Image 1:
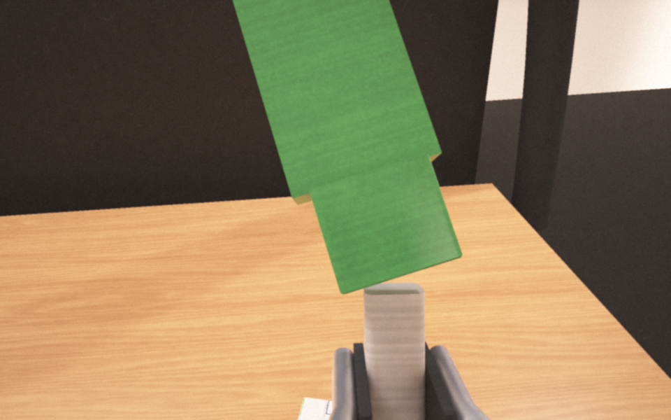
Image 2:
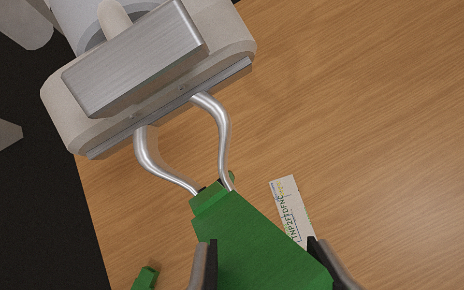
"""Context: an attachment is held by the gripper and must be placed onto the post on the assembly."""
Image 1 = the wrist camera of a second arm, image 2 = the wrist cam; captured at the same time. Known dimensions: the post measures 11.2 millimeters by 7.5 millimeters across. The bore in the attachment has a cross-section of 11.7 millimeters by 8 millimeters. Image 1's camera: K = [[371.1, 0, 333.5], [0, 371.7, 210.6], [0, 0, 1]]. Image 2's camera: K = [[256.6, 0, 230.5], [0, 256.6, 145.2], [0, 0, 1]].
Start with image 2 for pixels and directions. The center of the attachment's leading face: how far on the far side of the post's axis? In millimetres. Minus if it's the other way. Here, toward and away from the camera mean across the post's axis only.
-6.5

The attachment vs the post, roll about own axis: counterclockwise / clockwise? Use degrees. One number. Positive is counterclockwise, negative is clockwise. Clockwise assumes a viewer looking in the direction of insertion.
+2.4

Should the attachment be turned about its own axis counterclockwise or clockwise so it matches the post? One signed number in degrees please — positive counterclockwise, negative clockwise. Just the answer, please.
-2.4

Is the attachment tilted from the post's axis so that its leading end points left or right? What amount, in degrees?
left, 18.6°

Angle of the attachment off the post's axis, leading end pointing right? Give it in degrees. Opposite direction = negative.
-18.6

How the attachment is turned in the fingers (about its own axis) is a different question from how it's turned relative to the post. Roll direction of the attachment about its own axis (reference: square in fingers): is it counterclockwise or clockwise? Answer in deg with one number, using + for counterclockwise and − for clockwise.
+31.2

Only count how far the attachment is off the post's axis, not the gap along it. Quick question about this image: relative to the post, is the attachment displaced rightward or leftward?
It's displaced leftward.
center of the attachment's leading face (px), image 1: x=394, y=272
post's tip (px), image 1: x=392, y=288
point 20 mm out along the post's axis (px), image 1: x=391, y=184
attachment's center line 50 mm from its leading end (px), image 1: x=308, y=5
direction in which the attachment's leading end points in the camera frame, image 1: [0.30, 0.95, -0.10]
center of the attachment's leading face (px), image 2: x=210, y=201
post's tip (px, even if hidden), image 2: x=217, y=212
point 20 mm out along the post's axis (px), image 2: x=213, y=226
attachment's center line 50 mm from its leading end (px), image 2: x=239, y=243
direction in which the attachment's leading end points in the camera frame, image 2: [-0.29, -0.09, 0.95]
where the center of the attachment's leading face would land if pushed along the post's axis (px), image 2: x=211, y=198
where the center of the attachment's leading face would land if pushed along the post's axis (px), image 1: x=395, y=304
